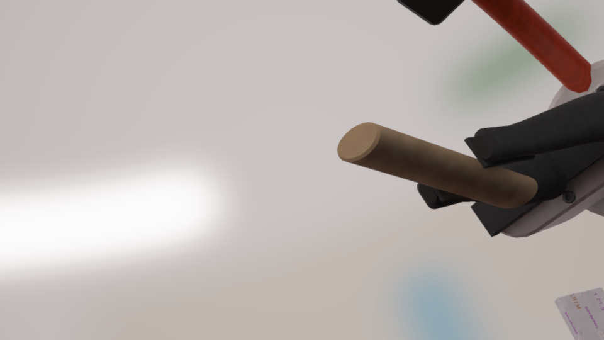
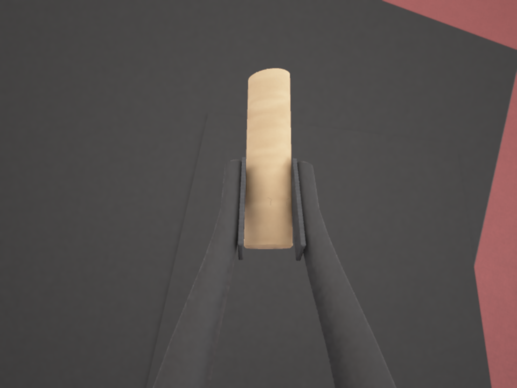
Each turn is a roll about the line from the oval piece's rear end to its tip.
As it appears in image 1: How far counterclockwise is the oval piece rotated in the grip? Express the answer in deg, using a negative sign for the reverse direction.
-22
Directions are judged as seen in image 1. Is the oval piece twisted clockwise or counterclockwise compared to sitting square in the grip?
clockwise
